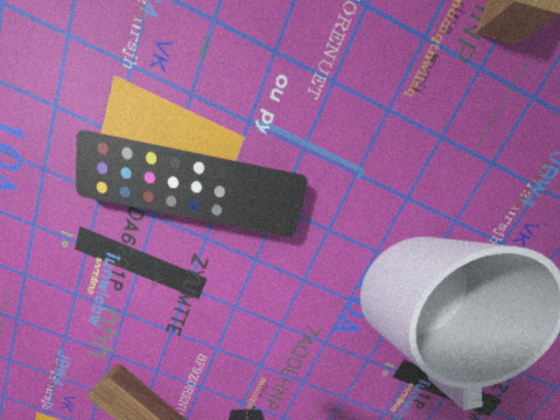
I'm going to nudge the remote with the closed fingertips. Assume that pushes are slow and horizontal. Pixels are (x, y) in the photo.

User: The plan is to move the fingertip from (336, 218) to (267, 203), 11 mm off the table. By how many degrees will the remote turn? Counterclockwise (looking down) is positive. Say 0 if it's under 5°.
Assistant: 0
